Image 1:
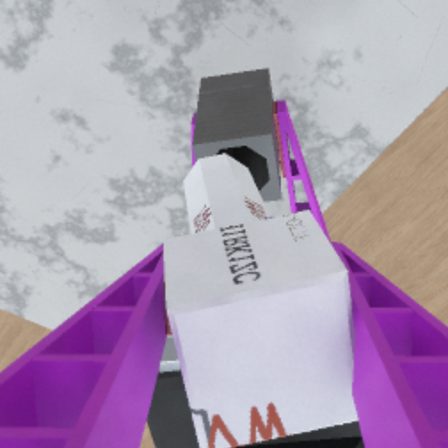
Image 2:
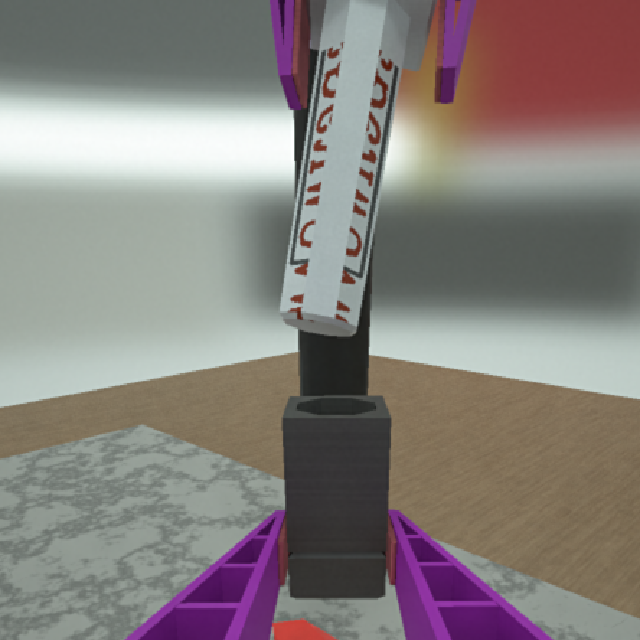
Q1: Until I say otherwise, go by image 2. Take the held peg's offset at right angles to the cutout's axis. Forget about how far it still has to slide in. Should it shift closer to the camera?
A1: Yes
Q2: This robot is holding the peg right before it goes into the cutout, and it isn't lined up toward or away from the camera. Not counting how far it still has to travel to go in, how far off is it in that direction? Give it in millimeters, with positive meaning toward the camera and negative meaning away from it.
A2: -7.9 mm
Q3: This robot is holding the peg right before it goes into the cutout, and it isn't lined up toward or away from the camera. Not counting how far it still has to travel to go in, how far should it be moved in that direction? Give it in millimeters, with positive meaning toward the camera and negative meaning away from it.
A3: +7.9 mm
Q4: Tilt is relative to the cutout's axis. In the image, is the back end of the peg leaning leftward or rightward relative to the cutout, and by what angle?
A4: Rightward, 10.4°
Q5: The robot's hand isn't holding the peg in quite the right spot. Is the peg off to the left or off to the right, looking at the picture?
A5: It's off to the left.
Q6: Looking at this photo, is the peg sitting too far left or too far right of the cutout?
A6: It's sitting too far left.
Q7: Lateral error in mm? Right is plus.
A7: -4.4 mm
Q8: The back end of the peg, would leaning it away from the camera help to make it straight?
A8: No
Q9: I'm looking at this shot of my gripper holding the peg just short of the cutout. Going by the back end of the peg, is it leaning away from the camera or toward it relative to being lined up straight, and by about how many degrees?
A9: Away from the camera, 15.1°
